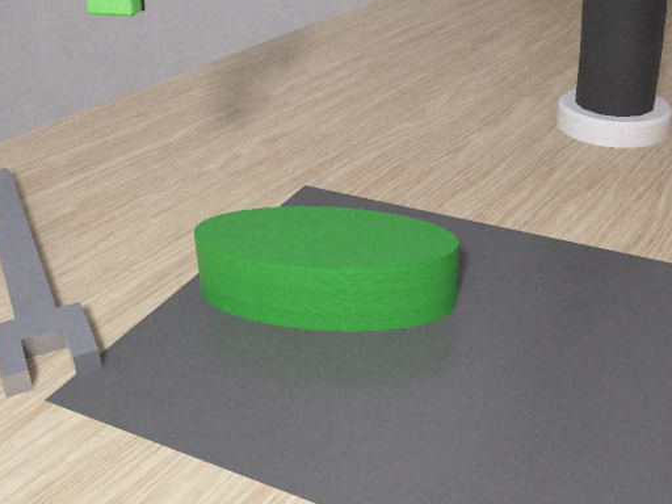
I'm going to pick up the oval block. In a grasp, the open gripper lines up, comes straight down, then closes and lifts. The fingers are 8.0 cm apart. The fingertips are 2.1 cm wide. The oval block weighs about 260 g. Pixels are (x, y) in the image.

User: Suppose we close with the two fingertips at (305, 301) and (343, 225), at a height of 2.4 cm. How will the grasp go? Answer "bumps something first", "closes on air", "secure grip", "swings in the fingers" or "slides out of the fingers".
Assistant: secure grip
